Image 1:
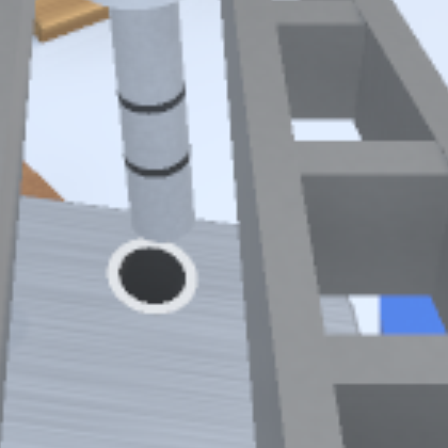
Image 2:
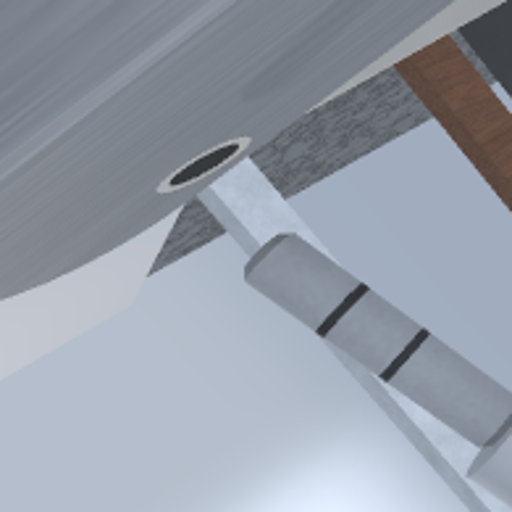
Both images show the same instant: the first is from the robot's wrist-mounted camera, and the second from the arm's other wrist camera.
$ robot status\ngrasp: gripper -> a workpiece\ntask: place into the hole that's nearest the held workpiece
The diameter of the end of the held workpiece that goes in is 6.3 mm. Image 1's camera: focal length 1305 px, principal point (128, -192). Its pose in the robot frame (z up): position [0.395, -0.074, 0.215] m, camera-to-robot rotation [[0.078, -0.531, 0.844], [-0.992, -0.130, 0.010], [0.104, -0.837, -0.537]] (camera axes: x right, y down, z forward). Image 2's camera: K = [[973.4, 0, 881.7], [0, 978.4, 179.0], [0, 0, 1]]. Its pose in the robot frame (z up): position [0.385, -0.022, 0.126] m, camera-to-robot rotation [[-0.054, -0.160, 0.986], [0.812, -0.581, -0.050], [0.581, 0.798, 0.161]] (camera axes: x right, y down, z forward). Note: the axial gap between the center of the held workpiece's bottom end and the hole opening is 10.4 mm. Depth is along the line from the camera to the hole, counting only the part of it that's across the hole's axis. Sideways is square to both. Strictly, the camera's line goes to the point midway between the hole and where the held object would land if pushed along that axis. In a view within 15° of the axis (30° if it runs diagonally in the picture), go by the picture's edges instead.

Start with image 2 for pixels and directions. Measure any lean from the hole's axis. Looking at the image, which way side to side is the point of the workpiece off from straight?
Left

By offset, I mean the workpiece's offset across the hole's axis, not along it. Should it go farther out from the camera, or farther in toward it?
Farther out from the camera, 1.9 mm.

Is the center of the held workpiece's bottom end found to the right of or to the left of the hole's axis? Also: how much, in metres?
0.0012 m left

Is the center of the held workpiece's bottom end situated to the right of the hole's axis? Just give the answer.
No
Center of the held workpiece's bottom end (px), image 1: (163, 226)
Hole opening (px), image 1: (152, 275)
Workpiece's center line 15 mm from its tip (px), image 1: (152, 105)
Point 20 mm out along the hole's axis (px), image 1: (175, 141)
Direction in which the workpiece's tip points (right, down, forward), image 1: [0.08, 0.90, 0.43]
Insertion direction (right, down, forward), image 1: [-0.10, 0.84, 0.54]
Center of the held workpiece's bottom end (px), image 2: (262, 251)
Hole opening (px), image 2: (204, 164)
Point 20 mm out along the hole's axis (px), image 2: (338, 319)
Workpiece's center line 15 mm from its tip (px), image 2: (388, 342)
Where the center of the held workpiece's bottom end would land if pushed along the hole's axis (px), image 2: (190, 168)
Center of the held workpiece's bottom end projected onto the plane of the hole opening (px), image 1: (151, 293)

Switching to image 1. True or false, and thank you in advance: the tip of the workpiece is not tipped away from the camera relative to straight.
True
